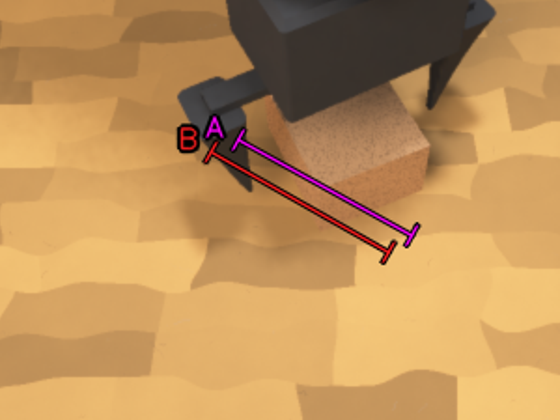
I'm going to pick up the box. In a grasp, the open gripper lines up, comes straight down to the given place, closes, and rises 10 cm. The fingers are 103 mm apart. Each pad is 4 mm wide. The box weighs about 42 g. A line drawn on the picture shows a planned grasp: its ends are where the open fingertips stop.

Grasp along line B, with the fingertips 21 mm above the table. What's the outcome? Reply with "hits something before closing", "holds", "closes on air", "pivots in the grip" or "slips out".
slips out
